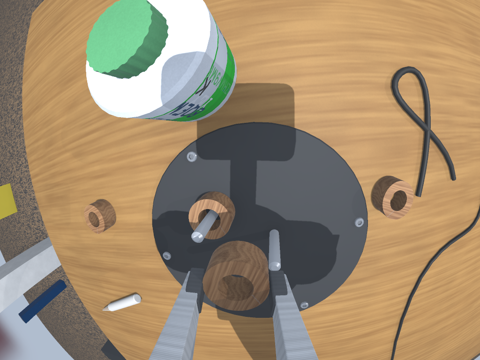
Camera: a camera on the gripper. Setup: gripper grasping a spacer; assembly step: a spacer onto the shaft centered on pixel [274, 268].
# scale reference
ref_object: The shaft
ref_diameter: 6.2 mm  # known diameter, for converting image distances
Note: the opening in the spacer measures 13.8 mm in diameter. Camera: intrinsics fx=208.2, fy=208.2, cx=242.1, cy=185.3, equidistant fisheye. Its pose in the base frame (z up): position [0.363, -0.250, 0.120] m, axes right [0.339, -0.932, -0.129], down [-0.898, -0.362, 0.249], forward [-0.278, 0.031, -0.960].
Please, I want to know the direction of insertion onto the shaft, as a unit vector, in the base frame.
[0.00, 0.00, -1.00]
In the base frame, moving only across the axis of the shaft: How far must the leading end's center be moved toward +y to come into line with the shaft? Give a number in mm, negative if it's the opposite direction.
-18
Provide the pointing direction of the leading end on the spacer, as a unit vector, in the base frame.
[-0.05, 0.05, -1.00]
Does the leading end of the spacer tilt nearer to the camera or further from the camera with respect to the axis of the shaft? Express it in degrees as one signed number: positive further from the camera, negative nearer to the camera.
2
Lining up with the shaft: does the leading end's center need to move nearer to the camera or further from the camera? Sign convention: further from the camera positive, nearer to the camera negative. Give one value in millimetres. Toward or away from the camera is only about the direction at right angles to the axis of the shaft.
6
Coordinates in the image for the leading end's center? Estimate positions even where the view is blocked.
(239, 265)
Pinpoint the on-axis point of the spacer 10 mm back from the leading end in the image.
(237, 279)
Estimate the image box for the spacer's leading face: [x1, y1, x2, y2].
[210, 240, 268, 286]
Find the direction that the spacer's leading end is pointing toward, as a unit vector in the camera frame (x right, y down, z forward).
[0.07, -0.22, 0.97]
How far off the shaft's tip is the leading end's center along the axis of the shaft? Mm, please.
9 mm
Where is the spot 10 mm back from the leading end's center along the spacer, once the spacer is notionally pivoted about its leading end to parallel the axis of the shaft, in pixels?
(235, 279)
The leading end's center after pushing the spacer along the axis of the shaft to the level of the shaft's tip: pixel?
(241, 255)
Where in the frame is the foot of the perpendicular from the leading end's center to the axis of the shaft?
(274, 279)
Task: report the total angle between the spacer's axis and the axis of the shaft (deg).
4 degrees
